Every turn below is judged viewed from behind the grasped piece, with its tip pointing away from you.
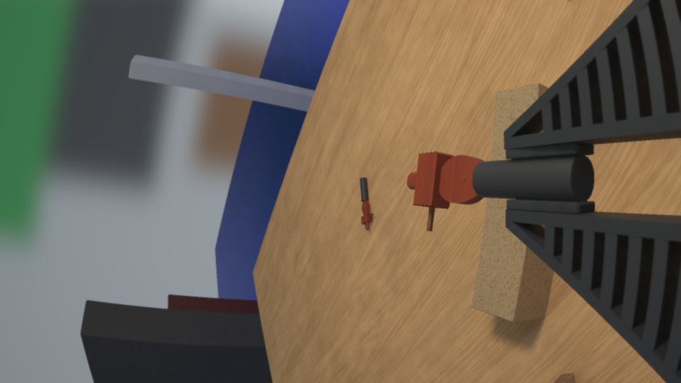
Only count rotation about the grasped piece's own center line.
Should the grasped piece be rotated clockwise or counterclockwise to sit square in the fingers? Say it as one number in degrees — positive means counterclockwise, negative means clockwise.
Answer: 9
